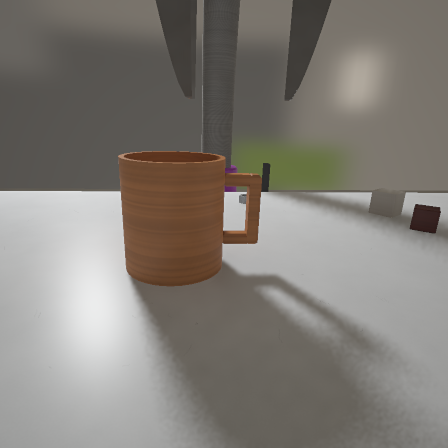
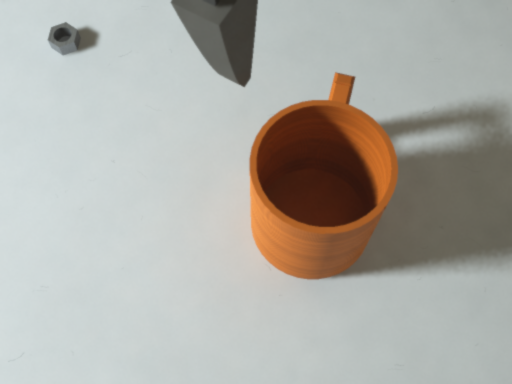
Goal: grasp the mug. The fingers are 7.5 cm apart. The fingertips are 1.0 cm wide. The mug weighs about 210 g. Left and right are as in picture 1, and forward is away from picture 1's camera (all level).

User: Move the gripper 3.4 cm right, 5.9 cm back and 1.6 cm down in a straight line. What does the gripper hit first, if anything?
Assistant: Nothing
